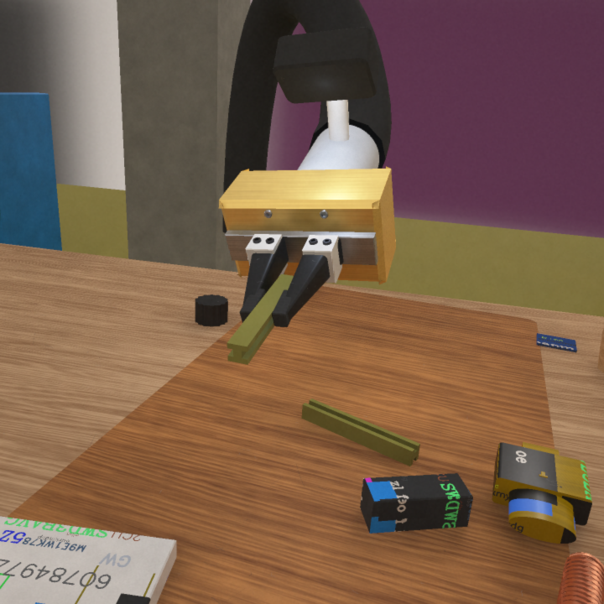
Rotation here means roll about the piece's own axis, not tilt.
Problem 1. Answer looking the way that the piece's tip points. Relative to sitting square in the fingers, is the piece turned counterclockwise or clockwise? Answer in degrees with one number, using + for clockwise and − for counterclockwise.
-6
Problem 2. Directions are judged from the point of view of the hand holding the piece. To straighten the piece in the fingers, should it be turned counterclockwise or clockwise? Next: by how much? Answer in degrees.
6 degrees clockwise
